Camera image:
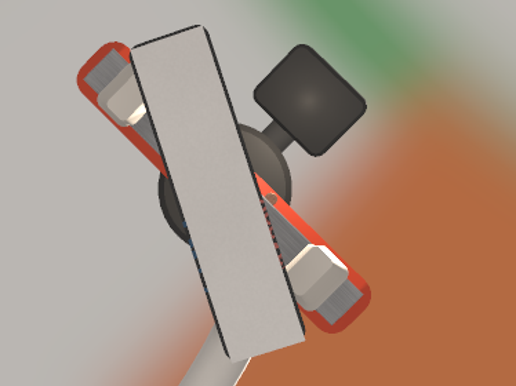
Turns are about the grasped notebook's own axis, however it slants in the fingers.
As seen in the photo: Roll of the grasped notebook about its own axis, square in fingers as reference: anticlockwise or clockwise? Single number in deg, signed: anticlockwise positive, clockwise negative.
-27.2
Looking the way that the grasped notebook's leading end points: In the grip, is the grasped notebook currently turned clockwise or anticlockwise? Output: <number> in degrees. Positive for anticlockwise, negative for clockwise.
27.2
